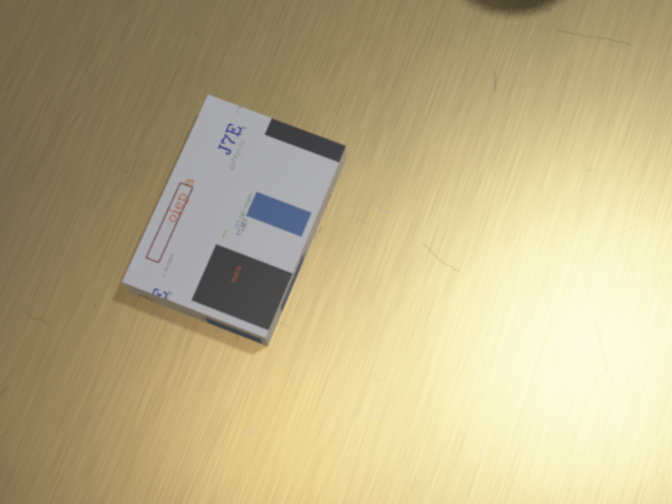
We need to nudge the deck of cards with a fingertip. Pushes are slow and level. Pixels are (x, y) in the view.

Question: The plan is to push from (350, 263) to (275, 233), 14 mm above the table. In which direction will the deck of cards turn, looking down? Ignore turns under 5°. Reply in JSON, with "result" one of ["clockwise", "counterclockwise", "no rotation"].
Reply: {"result": "no rotation"}
